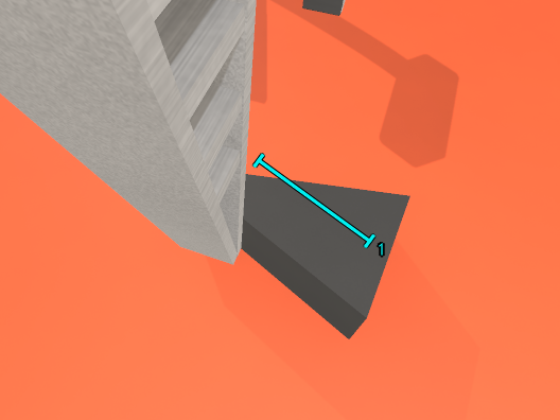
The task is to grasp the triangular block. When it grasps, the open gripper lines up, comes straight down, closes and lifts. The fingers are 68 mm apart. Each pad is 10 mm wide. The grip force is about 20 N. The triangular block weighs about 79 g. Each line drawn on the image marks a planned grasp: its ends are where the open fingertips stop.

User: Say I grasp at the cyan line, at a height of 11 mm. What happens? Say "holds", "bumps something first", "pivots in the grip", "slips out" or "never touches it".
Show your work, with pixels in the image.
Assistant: Open fingertips: (258, 160) and (369, 241)
Way in: a finger hits the triangular block at (374, 227).
Answer: bumps something first
